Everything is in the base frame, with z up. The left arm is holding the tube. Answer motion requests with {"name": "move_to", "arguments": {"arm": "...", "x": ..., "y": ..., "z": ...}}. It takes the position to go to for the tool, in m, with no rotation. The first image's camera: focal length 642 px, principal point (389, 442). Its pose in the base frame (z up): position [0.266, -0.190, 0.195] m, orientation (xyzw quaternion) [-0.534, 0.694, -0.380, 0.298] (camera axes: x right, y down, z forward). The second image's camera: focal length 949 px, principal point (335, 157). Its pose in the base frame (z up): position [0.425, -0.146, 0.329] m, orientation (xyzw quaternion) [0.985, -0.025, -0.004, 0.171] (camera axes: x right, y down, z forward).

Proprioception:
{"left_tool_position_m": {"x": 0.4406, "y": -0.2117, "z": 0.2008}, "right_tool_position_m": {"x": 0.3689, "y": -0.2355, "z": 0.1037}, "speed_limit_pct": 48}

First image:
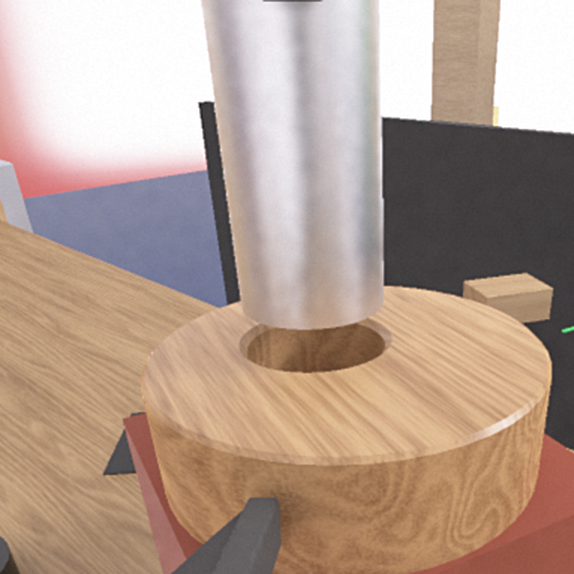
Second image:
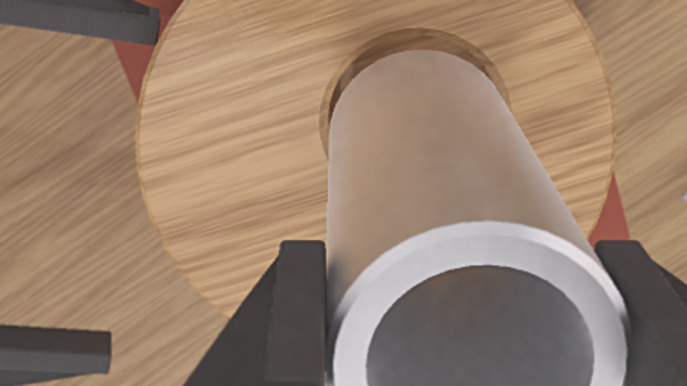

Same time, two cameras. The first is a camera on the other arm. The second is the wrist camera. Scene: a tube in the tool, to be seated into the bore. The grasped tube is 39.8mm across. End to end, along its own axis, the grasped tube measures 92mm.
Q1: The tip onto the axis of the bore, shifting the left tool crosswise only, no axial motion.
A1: {"name": "move_to", "arguments": {"arm": "left", "x": 0.4406, "y": -0.2117, "z": 0.2008}}
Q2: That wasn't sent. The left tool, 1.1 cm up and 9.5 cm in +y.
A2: {"name": "move_to", "arguments": {"arm": "left", "x": 0.4406, "y": -0.1167, "z": 0.2118}}
